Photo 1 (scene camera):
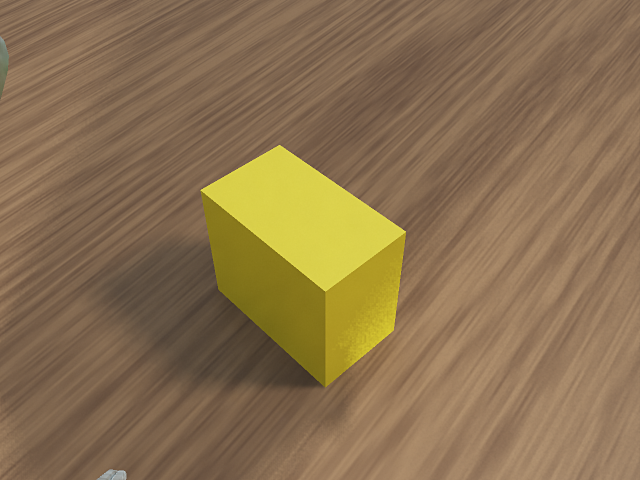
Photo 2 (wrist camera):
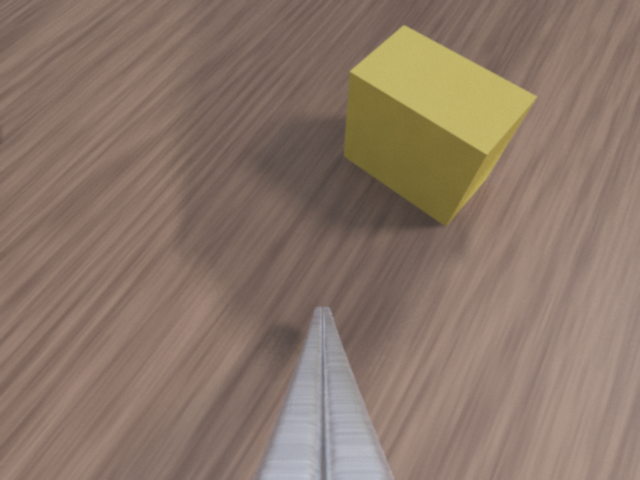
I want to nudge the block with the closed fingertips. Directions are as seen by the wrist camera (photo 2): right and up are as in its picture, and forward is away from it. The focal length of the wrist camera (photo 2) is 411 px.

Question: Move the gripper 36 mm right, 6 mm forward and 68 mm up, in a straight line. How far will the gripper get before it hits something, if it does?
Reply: About 64 mm
